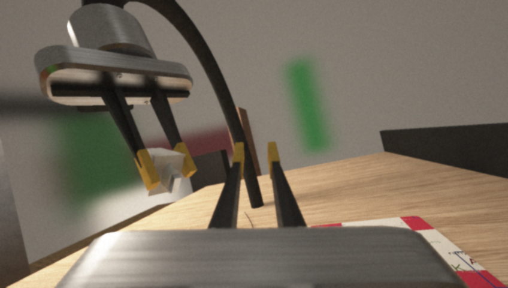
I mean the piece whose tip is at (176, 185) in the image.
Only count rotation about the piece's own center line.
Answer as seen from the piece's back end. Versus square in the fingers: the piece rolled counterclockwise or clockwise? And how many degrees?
Counterclockwise, 7 degrees
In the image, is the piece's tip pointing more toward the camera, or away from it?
Toward
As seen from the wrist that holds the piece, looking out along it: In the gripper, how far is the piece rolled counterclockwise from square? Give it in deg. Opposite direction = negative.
+7
